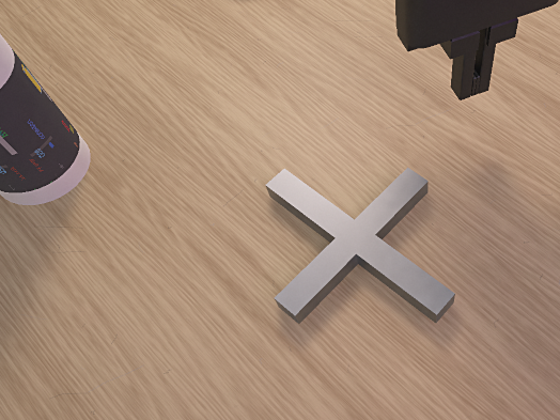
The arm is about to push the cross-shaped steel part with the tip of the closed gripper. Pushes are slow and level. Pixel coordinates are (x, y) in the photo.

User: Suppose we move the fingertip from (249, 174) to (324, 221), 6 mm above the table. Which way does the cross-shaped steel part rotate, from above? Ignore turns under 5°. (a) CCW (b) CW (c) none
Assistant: c
